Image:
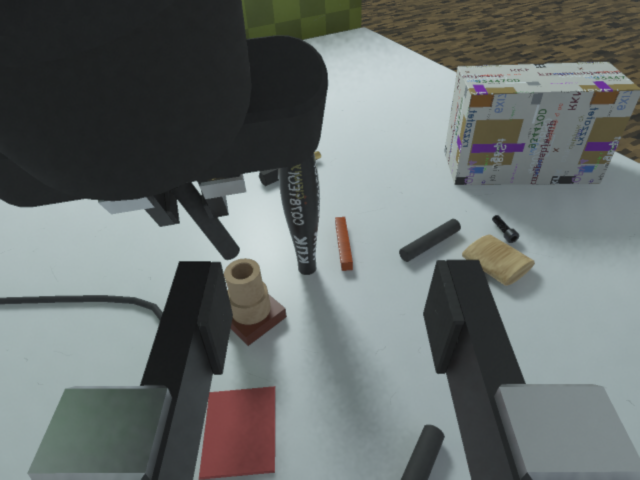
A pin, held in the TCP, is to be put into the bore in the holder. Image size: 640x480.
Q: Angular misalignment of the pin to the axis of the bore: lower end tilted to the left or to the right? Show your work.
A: Lower end at (232, 253)
30 mm back along its center line: (202, 214)
If it were straight, that would be at (221, 209)
The difference has a component of 19.3 px to the left
At about 2.05 px/mm, that's 19.3 / 2.05 = 9.4 mm
Its rear end leans asin(9.4 / 30) = 18° that way, so its lower end points to the right
Answer: Right

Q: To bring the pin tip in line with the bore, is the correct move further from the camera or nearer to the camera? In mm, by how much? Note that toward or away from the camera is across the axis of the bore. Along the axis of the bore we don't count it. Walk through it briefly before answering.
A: Lower end at (232, 253), bore at (242, 270)
Gap along the axis ≈ 14.7 mm
Pushed straight in, it lands at (236, 272)
Its miss has a component of 0.4 px nearer to the camera
Scale that way ≈ 1.23 px/mm
Offset = 0.4 / 1.23 = 0.3 mm
Answer: 0.3 mm further

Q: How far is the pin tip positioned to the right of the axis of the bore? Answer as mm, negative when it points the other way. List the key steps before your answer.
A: Lower end at (232, 253), bore at (242, 270)
Gap along the axis ≈ 14.7 mm
Pushed straight in, it lands at (236, 272)
Its miss has a component of 5.5 px to the left
Scale that way ≈ 1.8 px/mm
Offset = 5.5 / 1.8 = 3.1 mm
Answer: -3.1

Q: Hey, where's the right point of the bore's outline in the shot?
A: (252, 268)

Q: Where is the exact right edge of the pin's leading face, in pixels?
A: (239, 249)

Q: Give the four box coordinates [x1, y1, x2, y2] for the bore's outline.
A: [231, 263, 253, 278]

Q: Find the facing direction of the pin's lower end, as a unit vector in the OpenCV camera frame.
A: [0.37, 0.67, 0.65]

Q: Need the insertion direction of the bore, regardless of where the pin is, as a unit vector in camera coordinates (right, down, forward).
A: [0.06, 0.75, 0.66]
